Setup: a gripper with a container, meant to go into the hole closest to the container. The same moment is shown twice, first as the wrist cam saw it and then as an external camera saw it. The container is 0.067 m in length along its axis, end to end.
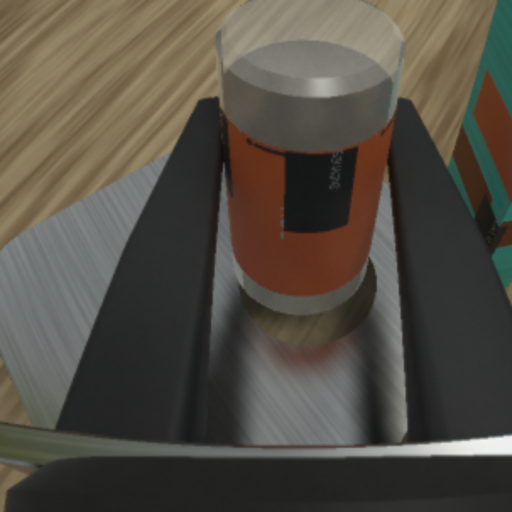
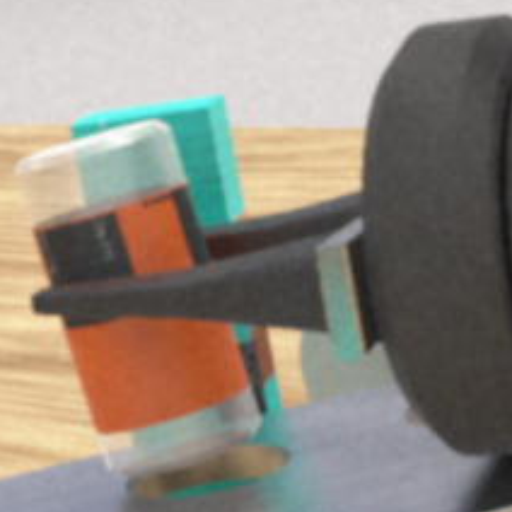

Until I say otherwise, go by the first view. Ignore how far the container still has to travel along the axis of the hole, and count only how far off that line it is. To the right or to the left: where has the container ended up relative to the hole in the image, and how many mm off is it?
To the left, 2.1 mm

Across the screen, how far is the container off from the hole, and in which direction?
2.1 mm to the left

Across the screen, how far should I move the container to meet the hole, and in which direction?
2.1 mm to the right

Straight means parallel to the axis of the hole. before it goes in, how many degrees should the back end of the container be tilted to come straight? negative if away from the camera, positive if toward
+8°

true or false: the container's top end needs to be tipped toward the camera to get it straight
true

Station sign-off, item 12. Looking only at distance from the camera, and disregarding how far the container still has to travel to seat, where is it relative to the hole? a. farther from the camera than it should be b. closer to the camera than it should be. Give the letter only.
a

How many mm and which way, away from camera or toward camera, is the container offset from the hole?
2.8 mm away from the camera.
